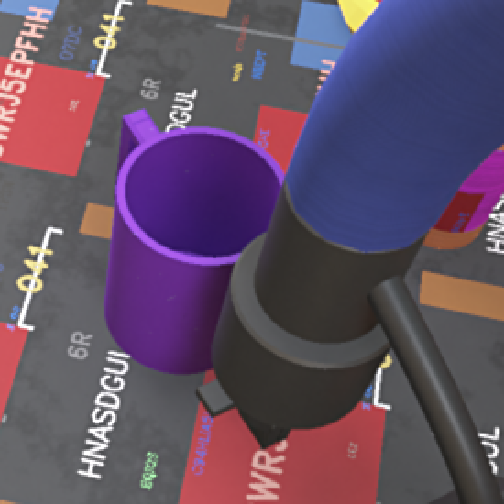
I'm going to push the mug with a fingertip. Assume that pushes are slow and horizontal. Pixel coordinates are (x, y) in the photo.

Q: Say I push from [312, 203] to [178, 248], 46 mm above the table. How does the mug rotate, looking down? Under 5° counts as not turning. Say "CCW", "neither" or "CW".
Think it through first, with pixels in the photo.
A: In the photo, it goes mostly left.
The center of mass is at [181, 254]. Projected to the push's height, it's at [182, 249].
The push's line passes through the center of mass.
Pushing left, through the center of mass, slides it with almost no turn.
Answer: neither
